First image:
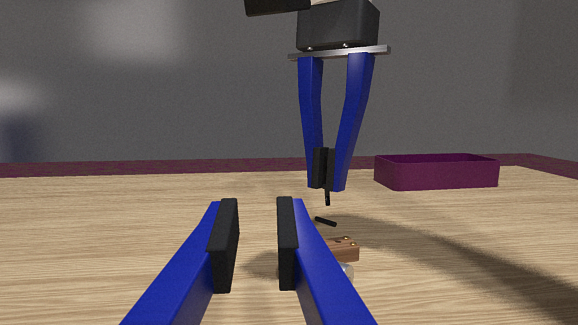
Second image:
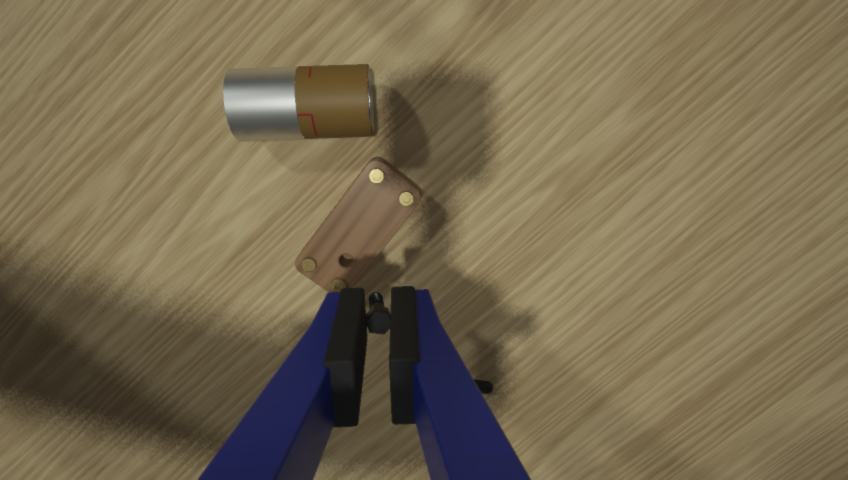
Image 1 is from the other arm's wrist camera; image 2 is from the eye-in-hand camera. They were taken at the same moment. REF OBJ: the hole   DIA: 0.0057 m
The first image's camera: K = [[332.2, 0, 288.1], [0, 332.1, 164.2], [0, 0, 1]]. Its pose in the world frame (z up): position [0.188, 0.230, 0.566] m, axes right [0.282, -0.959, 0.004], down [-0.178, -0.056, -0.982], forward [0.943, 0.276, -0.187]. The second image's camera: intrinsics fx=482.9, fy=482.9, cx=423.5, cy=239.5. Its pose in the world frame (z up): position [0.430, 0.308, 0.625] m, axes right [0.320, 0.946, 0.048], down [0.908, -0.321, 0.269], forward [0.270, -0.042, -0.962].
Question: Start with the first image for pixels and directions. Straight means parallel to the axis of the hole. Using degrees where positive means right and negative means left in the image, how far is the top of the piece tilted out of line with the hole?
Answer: -5°

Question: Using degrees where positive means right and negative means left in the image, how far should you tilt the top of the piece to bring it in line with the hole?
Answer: 5°

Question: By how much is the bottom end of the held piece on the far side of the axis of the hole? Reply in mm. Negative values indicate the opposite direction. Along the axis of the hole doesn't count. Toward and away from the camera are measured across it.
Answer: +9

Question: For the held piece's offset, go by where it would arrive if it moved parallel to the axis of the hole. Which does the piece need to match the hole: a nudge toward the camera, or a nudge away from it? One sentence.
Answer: It needs a nudge toward the camera.

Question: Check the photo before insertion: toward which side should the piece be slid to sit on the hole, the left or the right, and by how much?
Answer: The right, 11 mm

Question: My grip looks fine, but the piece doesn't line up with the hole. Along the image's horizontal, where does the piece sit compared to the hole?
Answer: To the left of it.

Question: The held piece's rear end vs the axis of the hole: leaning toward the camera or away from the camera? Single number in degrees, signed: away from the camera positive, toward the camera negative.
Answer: +2
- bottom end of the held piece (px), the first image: [327, 205]
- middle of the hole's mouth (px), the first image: [338, 241]
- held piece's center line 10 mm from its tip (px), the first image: [327, 195]
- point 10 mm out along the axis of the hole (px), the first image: [338, 231]
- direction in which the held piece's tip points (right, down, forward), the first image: [0.08, 0.99, 0.14]
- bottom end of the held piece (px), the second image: [375, 298]
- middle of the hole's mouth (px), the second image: [345, 261]
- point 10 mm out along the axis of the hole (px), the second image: [343, 269]
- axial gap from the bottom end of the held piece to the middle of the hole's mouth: 32 mm
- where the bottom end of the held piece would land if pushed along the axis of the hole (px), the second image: [379, 268]
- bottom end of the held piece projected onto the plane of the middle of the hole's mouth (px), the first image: [327, 236]

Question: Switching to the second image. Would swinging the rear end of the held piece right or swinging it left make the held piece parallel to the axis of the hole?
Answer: left

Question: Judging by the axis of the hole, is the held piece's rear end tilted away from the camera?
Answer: no

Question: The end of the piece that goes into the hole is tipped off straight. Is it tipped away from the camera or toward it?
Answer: away
